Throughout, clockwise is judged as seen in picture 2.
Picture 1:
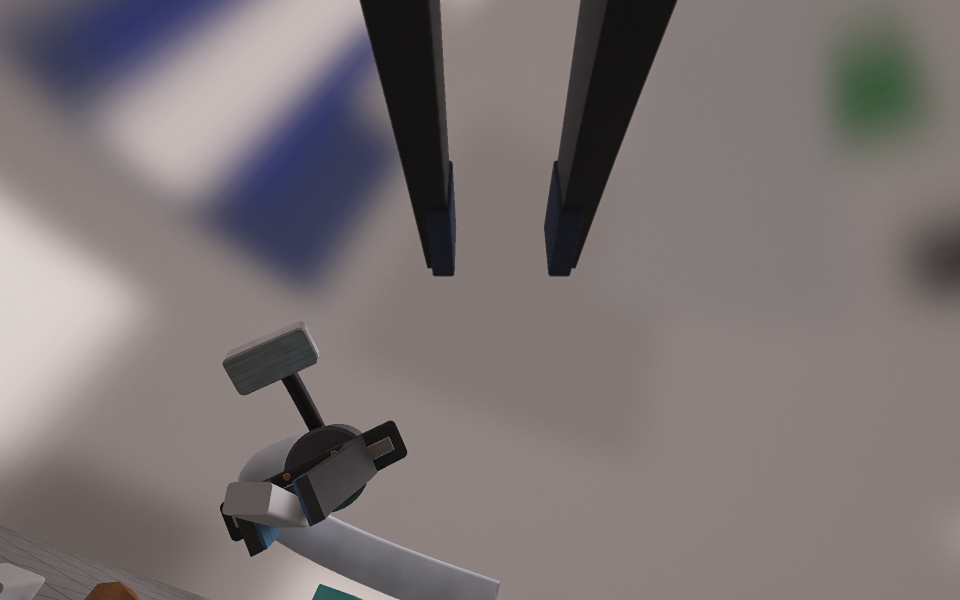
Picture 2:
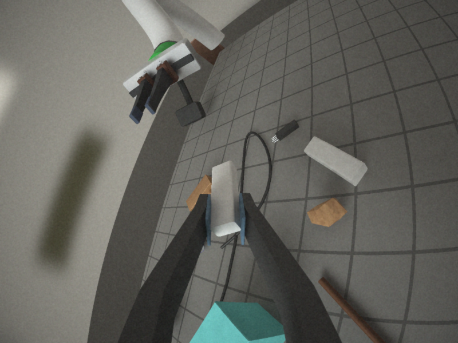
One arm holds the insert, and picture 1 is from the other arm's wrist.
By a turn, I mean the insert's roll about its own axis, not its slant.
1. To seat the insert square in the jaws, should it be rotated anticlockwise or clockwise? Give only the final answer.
Clockwise
